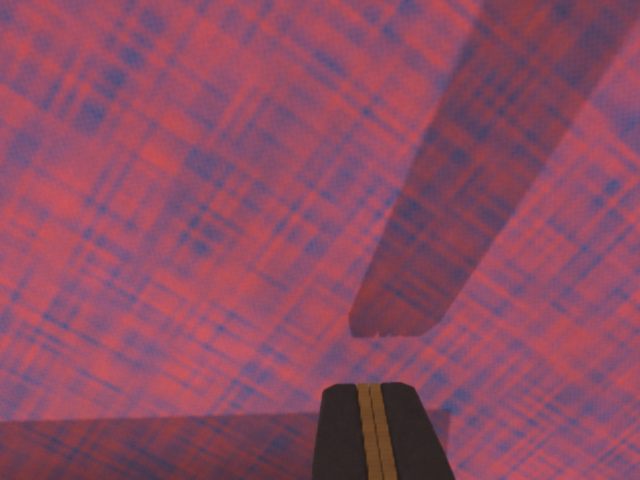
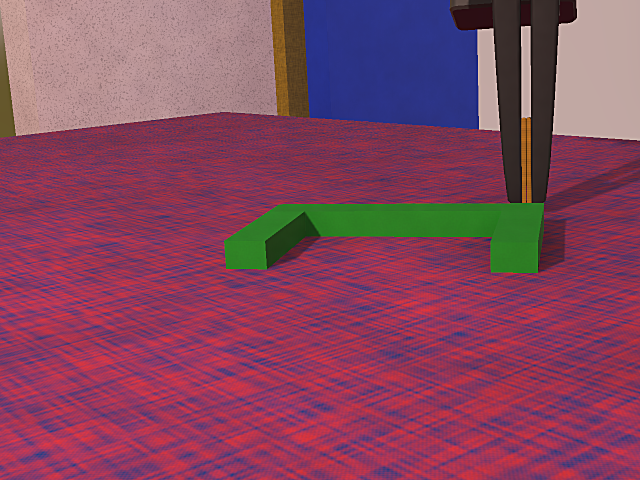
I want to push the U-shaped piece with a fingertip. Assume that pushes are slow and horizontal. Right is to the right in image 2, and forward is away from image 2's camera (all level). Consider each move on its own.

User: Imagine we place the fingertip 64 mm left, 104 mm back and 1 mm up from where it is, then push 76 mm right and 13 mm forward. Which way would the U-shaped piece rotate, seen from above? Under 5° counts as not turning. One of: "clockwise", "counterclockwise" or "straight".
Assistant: counterclockwise

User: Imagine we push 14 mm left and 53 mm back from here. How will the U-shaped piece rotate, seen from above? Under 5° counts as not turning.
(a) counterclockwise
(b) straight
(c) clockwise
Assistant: c

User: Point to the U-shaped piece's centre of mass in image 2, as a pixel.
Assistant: (397, 228)

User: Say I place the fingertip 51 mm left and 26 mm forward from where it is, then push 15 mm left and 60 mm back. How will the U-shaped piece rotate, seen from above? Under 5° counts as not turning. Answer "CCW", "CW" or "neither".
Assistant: neither

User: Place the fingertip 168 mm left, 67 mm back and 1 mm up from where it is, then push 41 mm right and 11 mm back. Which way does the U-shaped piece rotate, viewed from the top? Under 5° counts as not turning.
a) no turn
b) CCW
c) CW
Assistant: b

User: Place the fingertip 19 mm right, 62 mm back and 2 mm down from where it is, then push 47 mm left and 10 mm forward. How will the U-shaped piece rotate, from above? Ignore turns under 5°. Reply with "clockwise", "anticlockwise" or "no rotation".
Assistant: no rotation

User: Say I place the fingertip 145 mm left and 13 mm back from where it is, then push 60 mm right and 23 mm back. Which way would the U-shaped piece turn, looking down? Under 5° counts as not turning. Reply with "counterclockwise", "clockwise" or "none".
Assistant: none

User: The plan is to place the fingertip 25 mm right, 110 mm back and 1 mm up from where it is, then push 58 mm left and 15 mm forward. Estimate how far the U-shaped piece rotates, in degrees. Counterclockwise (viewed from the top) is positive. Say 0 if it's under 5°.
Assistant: -9

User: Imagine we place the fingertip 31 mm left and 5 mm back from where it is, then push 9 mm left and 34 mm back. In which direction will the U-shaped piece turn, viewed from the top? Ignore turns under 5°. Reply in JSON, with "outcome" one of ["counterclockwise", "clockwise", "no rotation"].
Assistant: {"outcome": "clockwise"}

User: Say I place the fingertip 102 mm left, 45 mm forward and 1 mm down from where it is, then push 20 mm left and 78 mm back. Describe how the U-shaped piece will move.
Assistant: It slides, and turns counterclockwise by about 20° (seen from above).

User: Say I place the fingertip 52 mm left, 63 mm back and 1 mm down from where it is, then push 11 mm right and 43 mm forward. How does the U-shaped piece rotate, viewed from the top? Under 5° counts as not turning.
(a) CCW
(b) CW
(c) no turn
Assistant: a

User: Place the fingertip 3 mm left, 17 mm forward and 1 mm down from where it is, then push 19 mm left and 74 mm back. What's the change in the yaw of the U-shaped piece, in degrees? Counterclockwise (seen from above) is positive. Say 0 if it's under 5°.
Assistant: -18
